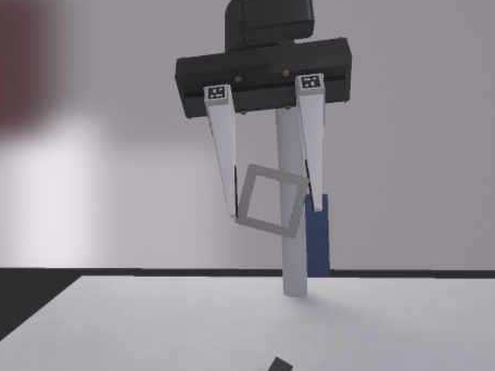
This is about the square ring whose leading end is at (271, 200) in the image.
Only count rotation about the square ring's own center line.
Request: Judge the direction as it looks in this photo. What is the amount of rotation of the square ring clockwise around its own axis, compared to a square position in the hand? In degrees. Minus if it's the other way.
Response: 19

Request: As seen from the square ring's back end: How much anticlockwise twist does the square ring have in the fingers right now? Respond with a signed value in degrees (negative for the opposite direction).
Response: 19

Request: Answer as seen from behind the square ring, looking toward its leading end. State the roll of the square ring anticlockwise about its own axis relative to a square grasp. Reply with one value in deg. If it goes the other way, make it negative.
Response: 19

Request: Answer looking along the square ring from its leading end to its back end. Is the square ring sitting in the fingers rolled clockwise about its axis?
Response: yes
